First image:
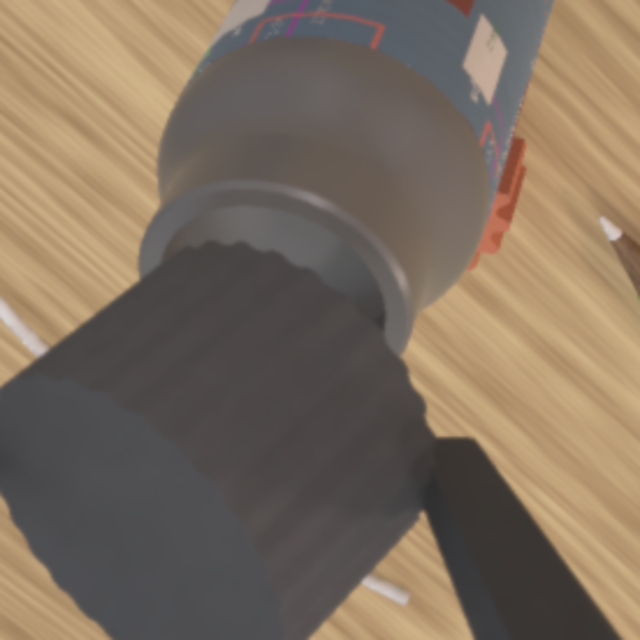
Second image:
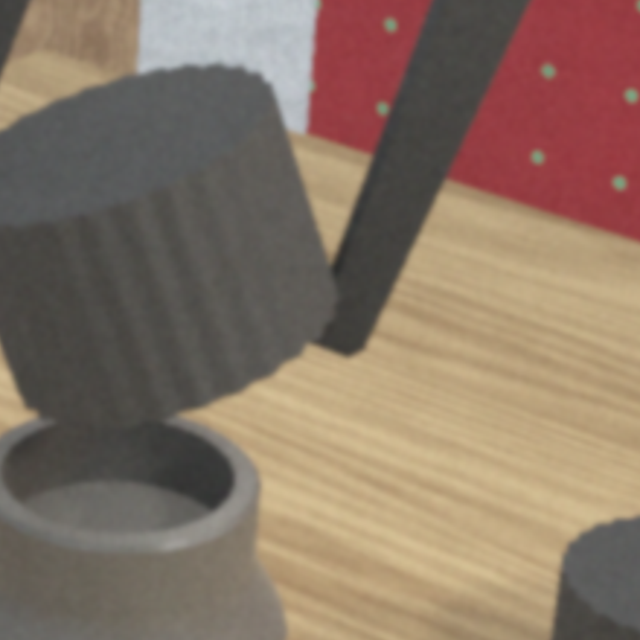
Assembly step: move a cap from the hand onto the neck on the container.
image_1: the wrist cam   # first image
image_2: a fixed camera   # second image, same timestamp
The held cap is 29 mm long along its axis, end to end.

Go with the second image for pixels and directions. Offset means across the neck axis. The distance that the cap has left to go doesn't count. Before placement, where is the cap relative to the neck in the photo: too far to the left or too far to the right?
It's too far to the right.

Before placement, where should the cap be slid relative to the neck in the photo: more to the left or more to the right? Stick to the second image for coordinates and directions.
It should be slid more to the left.

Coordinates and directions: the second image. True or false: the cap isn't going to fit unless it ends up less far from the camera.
True

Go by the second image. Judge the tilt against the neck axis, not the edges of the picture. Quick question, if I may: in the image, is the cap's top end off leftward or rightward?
It is off 21° leftward.
